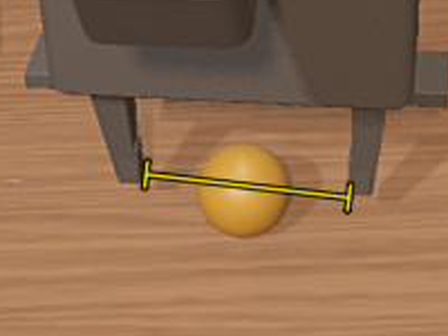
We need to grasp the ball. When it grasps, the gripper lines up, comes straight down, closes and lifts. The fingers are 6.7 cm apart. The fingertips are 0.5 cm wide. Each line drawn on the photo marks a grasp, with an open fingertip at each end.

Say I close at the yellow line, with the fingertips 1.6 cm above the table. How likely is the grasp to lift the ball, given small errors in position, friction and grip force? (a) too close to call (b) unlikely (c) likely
c
